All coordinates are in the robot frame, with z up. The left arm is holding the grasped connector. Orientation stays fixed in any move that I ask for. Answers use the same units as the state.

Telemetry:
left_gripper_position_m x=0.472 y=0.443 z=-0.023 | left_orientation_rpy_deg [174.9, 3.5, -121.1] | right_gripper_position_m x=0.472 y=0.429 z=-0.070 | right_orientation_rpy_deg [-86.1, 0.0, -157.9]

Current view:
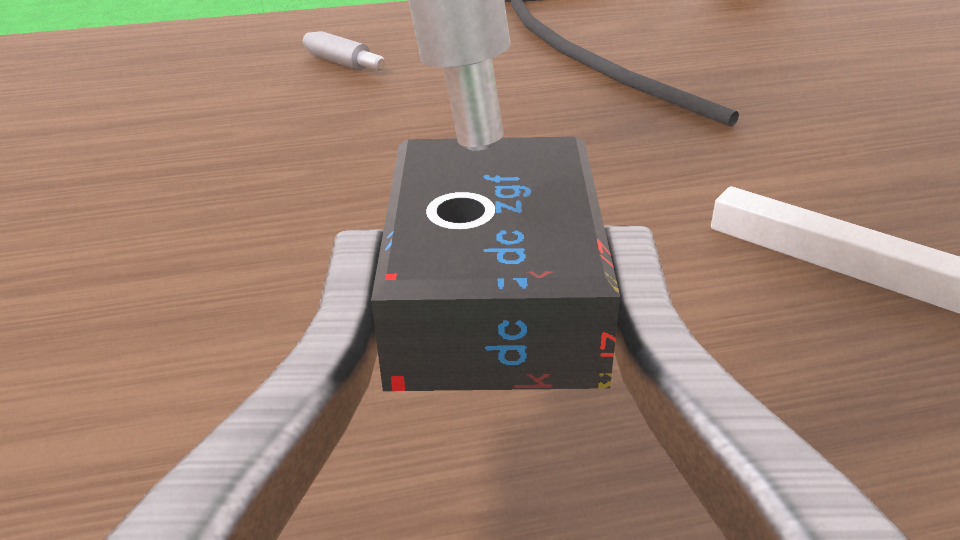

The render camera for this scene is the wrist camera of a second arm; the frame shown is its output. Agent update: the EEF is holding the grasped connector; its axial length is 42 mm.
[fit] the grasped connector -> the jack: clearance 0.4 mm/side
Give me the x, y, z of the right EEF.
x=0.472 y=0.429 z=-0.070
